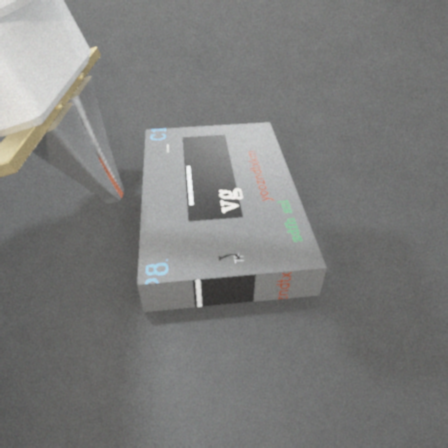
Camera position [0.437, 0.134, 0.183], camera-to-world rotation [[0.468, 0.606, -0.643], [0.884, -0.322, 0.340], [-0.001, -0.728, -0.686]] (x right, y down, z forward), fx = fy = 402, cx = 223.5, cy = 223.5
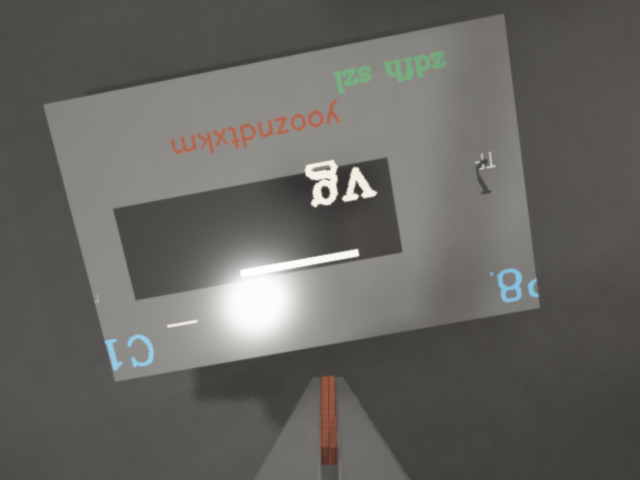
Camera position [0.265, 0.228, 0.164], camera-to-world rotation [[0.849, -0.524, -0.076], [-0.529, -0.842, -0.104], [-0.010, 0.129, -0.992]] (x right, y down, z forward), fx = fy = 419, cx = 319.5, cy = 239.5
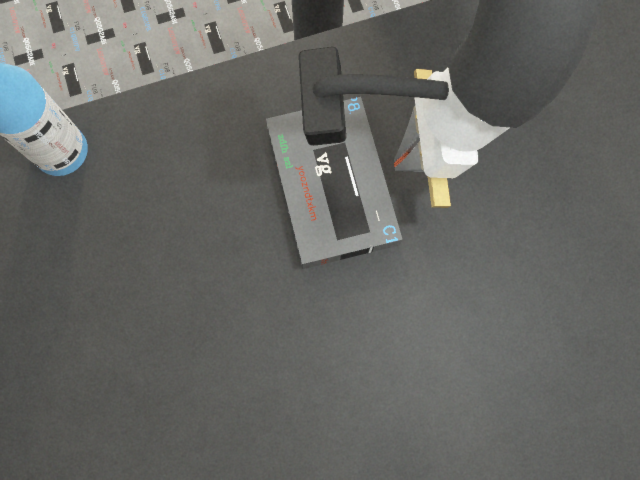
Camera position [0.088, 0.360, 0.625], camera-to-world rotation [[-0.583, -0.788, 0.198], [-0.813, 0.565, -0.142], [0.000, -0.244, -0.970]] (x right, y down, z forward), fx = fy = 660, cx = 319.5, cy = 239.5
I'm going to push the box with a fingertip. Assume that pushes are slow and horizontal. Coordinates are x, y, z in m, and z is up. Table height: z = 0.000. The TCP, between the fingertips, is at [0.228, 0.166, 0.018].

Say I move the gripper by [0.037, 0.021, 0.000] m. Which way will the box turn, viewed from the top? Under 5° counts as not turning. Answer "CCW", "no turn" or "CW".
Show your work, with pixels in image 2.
The push goes from [327, 384] to [385, 284].
In image 2, it goes mostly up.
The center of mass is at [299, 207].
The push's line passes right of the center of mass.
Pushing up, right of the center of mass, turns it counterclockwise.
Answer: CCW

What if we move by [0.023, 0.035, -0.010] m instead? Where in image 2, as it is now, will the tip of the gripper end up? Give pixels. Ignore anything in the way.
[330, 267]

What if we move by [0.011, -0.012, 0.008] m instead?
[373, 408]
